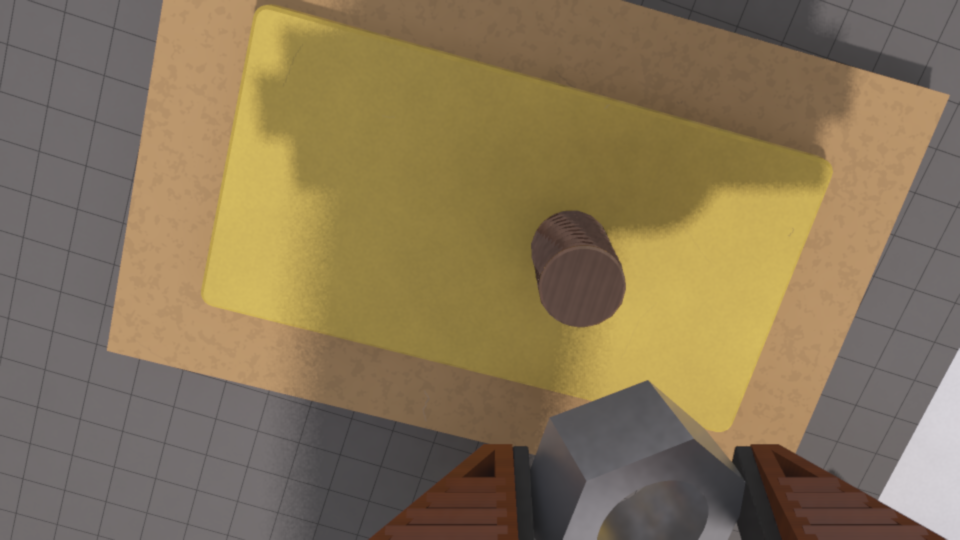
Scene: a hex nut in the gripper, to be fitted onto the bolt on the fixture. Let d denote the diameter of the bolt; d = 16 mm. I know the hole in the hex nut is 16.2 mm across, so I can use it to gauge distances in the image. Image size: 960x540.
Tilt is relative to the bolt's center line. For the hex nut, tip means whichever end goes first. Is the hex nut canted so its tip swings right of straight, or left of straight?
Left

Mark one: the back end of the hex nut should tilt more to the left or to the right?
left

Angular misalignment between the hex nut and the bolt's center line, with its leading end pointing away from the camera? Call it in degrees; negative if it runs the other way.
-14

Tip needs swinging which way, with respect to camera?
Away from the camera.

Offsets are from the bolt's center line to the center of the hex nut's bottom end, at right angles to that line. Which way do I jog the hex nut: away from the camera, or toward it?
toward
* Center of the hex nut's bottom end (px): (611, 463)
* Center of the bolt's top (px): (582, 287)
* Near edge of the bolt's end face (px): (572, 250)
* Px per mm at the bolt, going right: 5.7
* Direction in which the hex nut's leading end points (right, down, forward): [-0.28, -0.45, 0.85]
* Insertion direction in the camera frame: [0.00, -0.31, 0.95]
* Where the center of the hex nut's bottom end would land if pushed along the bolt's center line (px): (585, 362)
